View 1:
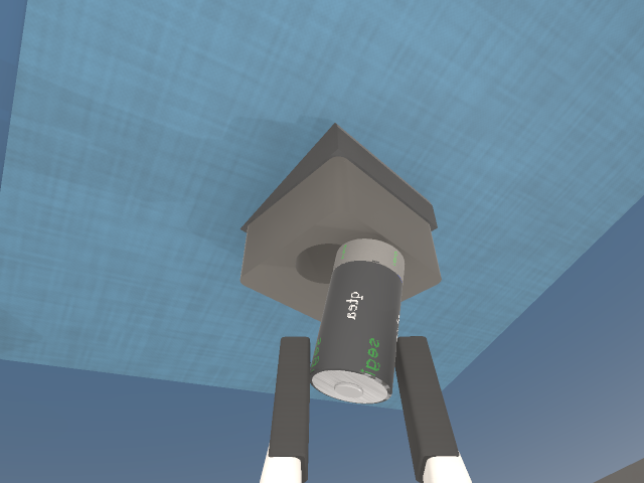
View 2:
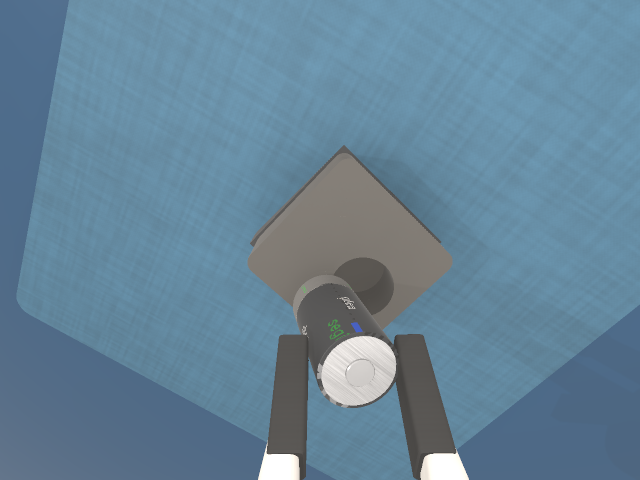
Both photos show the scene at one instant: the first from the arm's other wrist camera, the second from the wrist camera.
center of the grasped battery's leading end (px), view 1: (370, 260)
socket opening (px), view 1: (328, 264)
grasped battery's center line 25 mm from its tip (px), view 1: (360, 317)
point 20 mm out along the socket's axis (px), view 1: (329, 308)
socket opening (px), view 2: (362, 287)
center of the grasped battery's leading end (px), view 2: (324, 304)
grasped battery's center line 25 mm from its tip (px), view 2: (339, 332)
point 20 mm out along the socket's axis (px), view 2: (367, 308)
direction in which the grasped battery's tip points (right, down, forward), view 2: [-0.20, -0.26, 0.94]
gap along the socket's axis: 2.5 mm
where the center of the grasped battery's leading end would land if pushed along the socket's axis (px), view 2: (324, 301)
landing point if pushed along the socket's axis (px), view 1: (369, 255)
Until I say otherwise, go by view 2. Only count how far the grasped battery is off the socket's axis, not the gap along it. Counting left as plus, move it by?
-16.5 mm
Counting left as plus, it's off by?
16.5 mm
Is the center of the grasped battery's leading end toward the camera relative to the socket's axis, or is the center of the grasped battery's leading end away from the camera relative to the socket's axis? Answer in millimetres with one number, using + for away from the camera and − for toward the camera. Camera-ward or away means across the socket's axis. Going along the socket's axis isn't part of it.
3.9
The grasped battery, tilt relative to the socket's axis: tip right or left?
left
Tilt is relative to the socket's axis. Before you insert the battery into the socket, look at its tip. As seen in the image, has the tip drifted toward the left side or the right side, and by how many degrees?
The left side, 12 degrees
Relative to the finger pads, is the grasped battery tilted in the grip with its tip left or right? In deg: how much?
12° left
